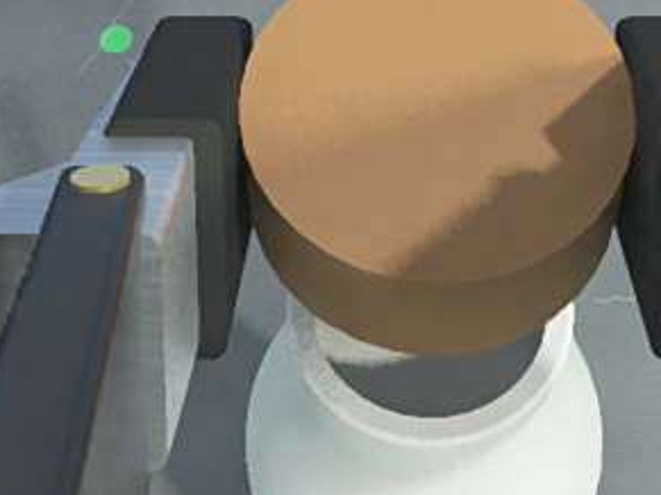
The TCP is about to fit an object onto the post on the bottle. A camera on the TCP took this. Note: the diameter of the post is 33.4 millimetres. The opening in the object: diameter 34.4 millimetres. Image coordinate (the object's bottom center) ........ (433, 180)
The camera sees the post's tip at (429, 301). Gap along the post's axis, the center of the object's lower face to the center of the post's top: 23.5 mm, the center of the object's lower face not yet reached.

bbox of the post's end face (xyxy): [292, 179, 568, 438]
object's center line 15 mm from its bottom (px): (437, 103)
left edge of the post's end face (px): (291, 294)
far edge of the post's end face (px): (434, 178)
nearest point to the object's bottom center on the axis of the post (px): (434, 201)
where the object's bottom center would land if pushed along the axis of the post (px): (428, 282)
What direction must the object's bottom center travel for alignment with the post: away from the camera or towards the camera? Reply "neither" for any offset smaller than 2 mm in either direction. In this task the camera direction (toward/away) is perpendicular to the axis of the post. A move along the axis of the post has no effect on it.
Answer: towards
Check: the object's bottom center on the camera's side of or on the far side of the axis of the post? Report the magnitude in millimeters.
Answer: far side, 2.4 mm
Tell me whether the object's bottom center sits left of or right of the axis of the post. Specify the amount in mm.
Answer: left, 0.2 mm
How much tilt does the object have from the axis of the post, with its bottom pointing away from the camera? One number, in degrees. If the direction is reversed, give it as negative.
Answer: 0
